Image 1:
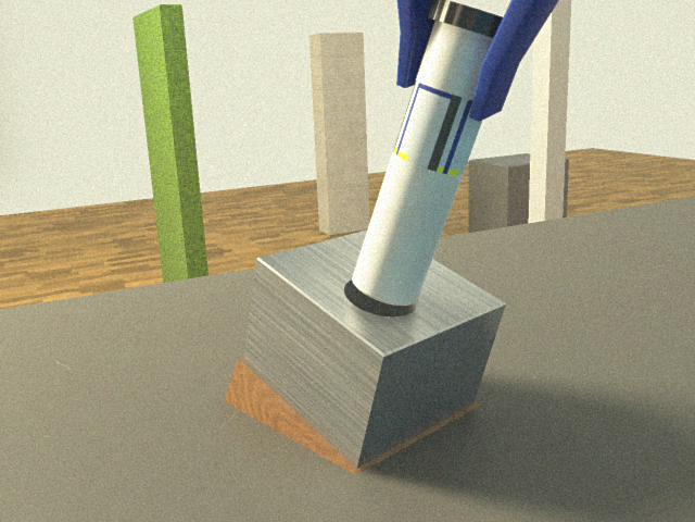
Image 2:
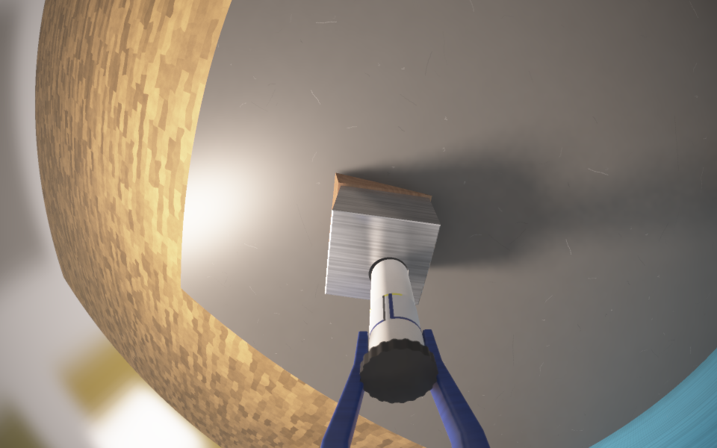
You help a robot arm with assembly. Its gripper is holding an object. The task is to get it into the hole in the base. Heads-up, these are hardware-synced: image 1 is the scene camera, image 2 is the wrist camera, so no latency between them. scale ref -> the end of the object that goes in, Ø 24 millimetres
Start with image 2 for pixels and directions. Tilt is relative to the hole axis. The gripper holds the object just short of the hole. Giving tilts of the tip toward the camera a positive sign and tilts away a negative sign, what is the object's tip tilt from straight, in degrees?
-11°

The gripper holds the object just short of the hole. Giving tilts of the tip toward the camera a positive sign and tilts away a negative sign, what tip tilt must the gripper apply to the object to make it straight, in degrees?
+11°

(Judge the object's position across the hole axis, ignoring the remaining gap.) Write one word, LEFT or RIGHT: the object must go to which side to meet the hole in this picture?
LEFT
